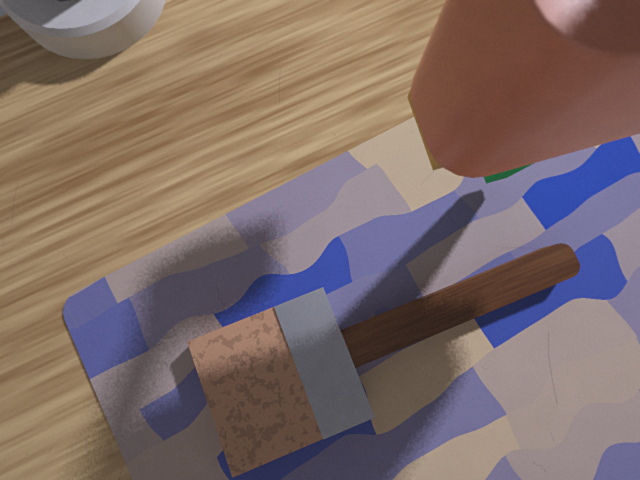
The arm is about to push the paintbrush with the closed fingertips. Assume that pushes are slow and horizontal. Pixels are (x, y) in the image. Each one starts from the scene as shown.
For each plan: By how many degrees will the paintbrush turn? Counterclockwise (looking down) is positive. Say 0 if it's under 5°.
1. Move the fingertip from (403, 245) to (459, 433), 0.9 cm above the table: -41
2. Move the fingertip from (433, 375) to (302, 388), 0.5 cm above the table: -12
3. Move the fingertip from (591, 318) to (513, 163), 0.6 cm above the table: 24
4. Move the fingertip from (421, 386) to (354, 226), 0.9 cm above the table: 42
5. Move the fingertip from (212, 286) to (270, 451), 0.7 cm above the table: 30
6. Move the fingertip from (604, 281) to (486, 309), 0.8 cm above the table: 0
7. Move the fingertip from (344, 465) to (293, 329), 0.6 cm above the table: -24
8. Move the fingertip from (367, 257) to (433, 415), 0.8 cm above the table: -36
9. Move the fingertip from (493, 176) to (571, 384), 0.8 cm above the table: -29
